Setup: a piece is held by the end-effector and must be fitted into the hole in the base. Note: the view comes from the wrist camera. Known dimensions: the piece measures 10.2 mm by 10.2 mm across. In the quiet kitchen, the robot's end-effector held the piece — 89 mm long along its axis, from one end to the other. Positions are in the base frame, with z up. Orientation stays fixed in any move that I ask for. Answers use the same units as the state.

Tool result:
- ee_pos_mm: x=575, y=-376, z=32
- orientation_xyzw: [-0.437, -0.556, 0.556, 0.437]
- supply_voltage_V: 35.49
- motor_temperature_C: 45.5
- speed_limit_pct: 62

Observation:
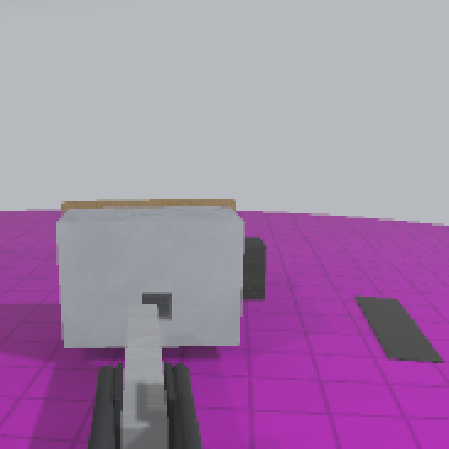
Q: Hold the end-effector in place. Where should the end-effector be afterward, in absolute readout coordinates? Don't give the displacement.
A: x=575, y=-376, z=32
